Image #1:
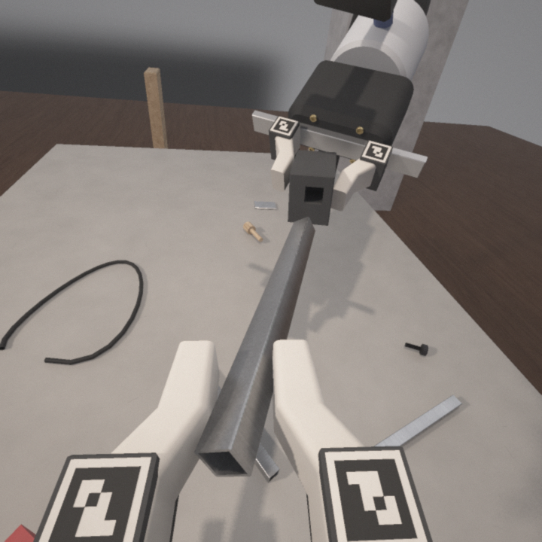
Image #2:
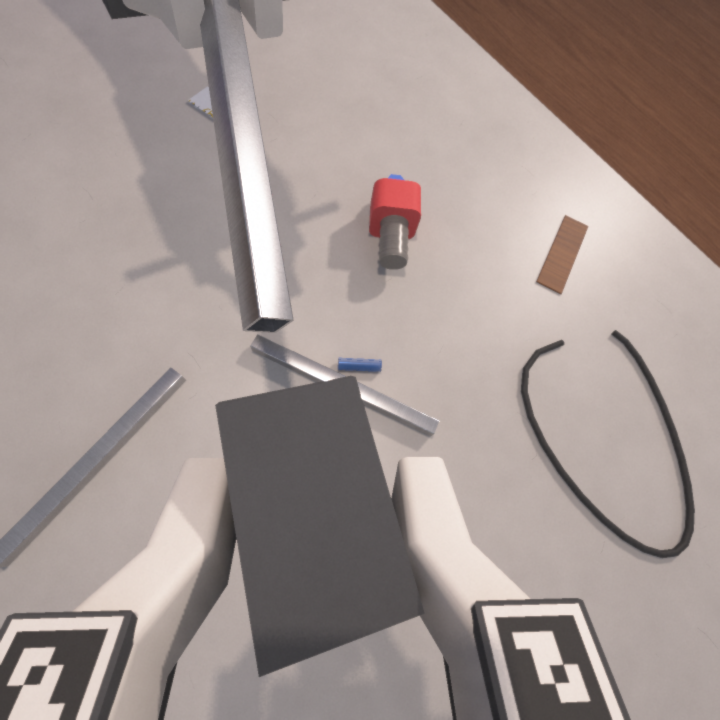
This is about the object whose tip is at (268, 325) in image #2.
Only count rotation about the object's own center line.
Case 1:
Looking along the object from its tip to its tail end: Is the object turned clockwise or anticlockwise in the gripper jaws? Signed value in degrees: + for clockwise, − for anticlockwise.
28
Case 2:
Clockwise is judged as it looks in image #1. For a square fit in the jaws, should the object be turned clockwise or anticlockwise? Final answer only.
clockwise
